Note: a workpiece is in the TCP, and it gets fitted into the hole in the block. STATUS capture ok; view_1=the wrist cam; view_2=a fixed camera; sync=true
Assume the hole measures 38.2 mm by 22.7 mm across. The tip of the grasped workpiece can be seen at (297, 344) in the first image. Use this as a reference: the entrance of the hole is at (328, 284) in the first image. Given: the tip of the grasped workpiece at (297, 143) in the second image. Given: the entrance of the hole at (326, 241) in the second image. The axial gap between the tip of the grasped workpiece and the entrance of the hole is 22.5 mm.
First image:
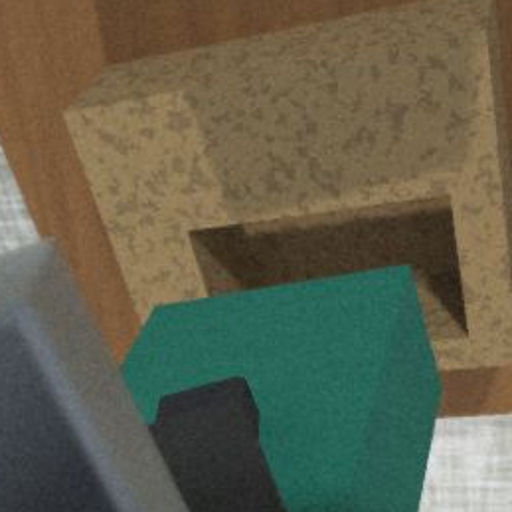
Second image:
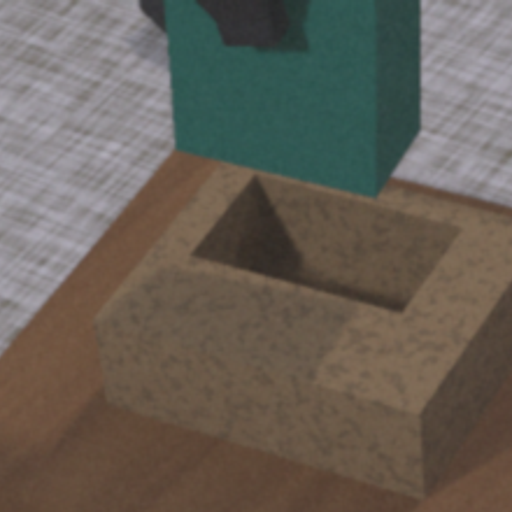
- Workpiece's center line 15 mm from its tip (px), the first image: (269, 420)
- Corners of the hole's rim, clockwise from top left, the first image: (187, 231), (450, 194), (469, 338), (228, 359)
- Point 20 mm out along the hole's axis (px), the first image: (303, 362)
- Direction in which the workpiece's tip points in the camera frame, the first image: [0.25, -0.69, 0.68]
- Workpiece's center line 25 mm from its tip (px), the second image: (293, 4)
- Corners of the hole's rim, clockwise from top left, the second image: (255, 173), (463, 228), (401, 313), (189, 255)
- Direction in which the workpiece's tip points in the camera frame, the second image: [0.03, 0.68, 0.73]
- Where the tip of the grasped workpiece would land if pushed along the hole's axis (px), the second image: (309, 257)
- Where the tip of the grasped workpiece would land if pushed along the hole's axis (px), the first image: (327, 256)
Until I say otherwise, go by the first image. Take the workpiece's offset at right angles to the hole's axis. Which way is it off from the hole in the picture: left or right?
Left
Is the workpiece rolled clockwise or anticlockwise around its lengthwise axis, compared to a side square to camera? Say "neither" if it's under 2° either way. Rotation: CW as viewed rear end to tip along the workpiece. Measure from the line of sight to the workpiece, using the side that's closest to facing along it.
Anticlockwise
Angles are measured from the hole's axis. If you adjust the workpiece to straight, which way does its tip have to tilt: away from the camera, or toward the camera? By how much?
Away from the camera, 3 degrees
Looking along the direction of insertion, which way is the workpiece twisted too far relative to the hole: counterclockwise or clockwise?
counterclockwise
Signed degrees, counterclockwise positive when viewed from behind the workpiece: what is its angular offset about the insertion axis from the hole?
+4
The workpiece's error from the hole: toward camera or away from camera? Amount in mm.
Toward camera, 4.4 mm.
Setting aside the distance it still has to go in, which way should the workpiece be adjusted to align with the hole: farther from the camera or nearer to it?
Farther
